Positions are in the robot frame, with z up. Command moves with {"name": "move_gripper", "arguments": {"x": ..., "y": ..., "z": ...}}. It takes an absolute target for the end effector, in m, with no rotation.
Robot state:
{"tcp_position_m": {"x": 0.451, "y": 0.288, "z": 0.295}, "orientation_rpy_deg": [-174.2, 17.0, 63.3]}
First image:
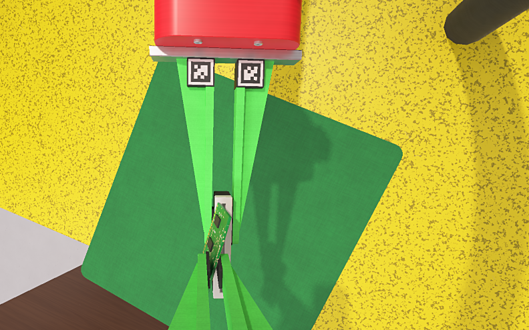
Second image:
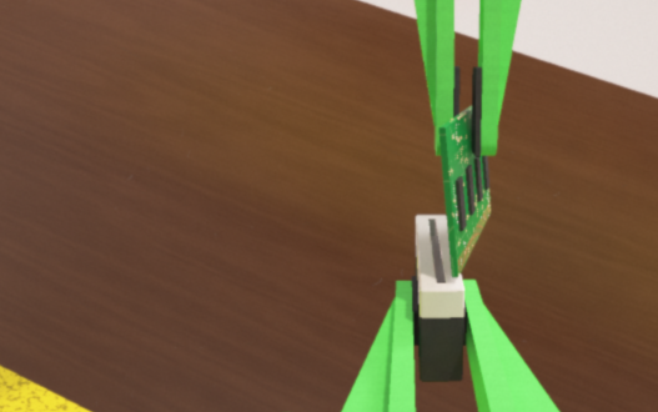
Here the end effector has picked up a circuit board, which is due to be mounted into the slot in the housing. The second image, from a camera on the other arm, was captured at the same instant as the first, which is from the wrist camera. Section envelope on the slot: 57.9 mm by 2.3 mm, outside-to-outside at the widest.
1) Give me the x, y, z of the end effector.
{"x": 0.451, "y": 0.288, "z": 0.295}
